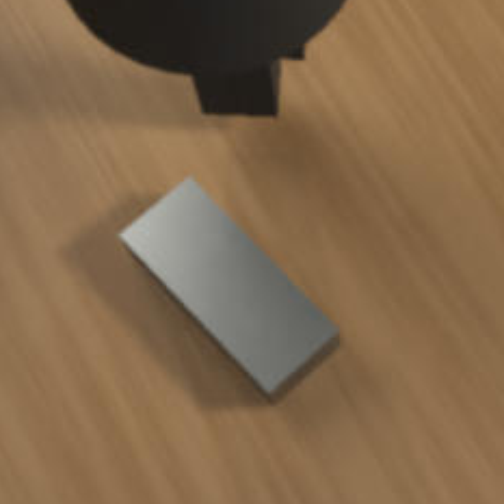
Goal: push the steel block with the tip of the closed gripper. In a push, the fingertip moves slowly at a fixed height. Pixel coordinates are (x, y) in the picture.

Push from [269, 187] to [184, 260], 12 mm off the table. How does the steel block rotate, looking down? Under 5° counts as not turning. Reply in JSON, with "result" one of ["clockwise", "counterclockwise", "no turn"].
{"result": "counterclockwise"}
